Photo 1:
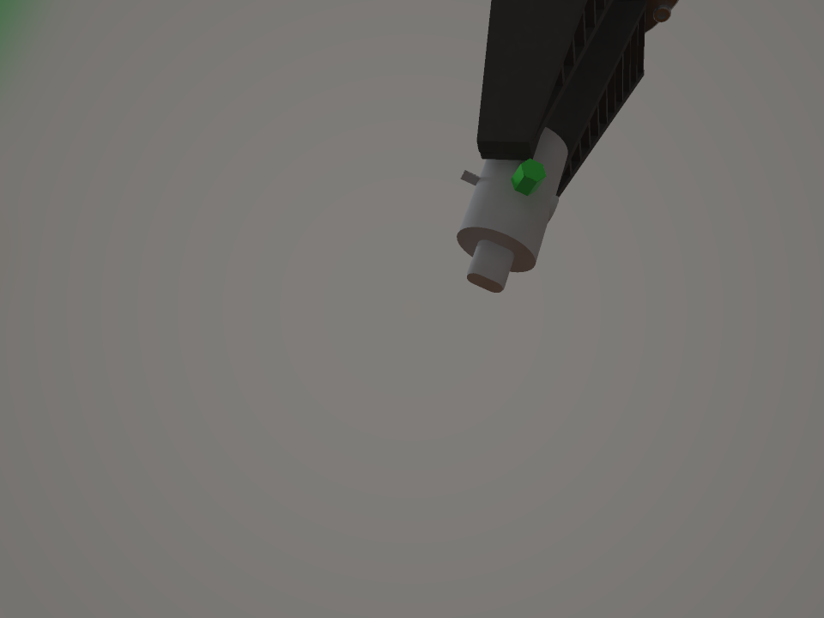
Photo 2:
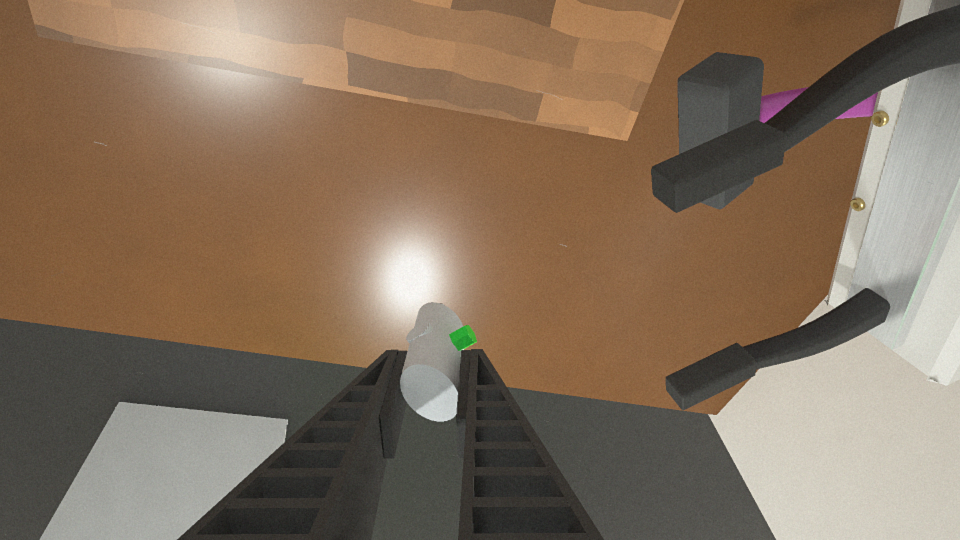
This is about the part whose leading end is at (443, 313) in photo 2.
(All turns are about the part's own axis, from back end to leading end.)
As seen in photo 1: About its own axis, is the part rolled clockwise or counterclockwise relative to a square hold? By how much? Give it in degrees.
clockwise, 31 deg
